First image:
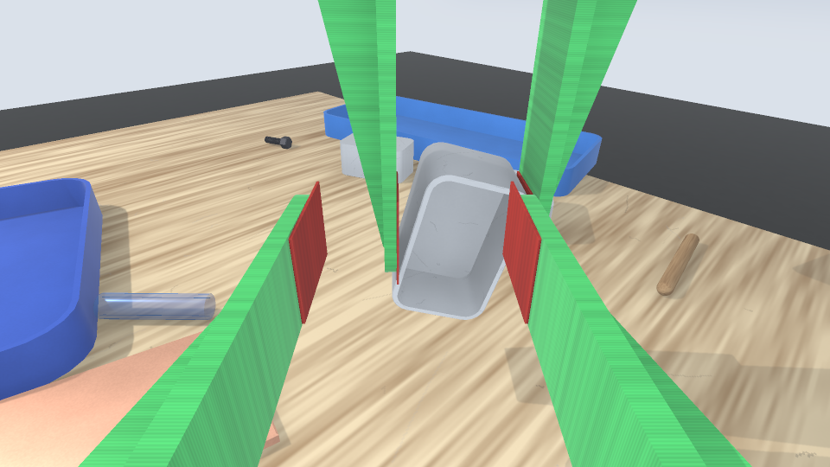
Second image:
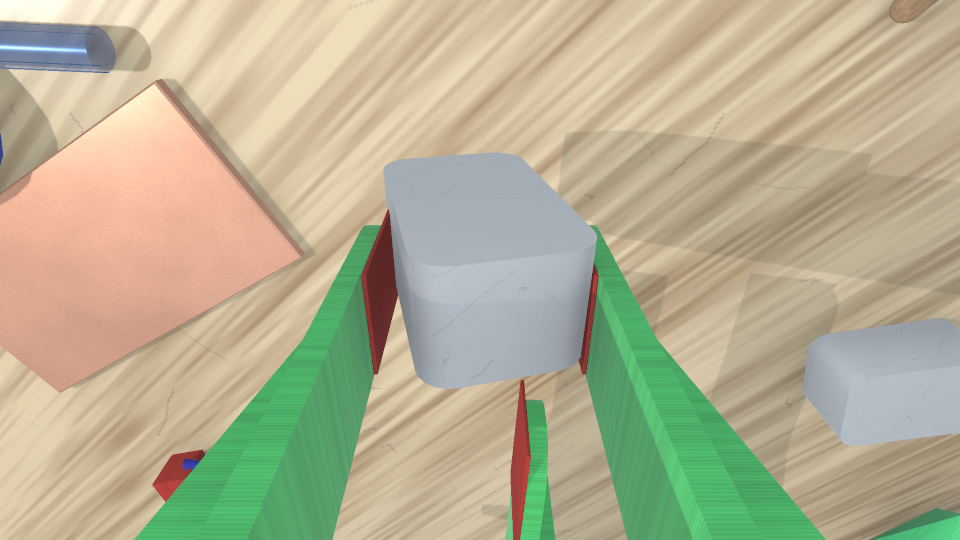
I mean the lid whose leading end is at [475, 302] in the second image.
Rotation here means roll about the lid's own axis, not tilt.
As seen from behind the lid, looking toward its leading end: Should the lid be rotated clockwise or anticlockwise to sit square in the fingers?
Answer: Clockwise
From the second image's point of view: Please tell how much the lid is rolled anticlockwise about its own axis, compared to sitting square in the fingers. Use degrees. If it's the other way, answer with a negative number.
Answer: 14.4
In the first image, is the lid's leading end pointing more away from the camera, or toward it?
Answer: Toward
